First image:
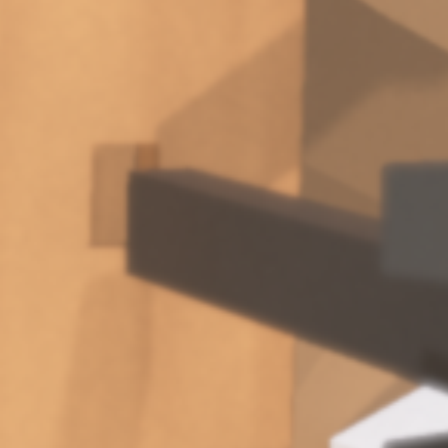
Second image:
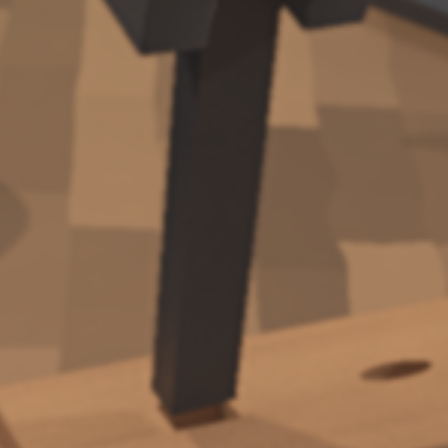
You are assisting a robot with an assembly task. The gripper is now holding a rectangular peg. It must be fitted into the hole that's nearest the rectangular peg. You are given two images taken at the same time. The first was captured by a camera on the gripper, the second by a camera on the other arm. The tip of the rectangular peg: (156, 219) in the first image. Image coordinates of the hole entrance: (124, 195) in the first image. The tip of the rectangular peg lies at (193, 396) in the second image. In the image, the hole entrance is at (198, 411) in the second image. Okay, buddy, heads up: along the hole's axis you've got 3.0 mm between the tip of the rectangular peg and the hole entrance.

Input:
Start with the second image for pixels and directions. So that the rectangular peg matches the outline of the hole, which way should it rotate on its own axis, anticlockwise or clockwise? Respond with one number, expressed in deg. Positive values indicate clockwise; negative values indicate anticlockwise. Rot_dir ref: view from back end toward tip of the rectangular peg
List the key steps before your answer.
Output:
Across its tip, its midline runs from (160, 405) to (225, 387)
Matched to the hole, that would run from (159, 405) to (225, 388)
So it's rolled about 2° anticlockwise
Answer: 2
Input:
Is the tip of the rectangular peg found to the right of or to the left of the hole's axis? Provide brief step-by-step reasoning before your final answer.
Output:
Tip at (193, 396), hole at (198, 411)
Gap along the axis ≈ 3.0 mm
Pushed straight in, it lands at (190, 421)
Its miss has a component of 6.9 px to the left
Scale that way ≈ 10.01 px/mm
Offset = 6.9 / 10.01 = 0.7 mm
Answer: left
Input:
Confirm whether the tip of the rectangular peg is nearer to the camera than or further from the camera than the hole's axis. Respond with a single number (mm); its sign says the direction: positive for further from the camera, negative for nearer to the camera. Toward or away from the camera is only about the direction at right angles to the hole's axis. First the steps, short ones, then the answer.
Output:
The second image: tip at (193, 396), hole at (198, 411)
The first image: tip at (156, 219), hole at (124, 195)
Let g be the gap along the axis, d the offset away from the second image's camera, and s the offset to the right in the second image
s ≈ -0.7 mm
In the second image it looks 1.4 mm out along the axis: 0.82 g + 0.57 d = 1.4
In the first image it looks 2.5 mm out along the axis: 0.34 g - 0.9 d + 0.27 s = 2.5
Solving: g = 3.0 mm, d = -1.9 mm
Answer: -1.9
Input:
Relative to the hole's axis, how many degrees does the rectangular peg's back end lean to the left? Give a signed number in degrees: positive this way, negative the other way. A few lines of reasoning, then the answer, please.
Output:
Tip at (193, 396)
30 mm back along its center line: (217, 136)
If it were straight, that would be at (222, 120)
The difference has a component of 3.0 px to the left
At about 11.43 px/mm, that's 3.0 / 11.43 = 0.3 mm
Its back end leans asin(0.3 / 30) = 1° that way, so its tip points to the right
Answer: 1
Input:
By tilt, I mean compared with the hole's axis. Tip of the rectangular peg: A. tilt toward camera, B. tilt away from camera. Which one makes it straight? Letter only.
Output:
A
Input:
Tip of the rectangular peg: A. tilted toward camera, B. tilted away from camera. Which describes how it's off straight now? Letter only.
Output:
B
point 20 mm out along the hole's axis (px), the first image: (231, 218)
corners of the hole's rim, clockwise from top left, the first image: (91, 142), (159, 142), (156, 247), (88, 248)
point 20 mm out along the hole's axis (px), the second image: (217, 238)
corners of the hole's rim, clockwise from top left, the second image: (155, 405), (220, 391), (242, 417), (175, 432)
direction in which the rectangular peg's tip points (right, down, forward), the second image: [0.04, 0.71, 0.70]
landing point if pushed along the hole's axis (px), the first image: (141, 216)
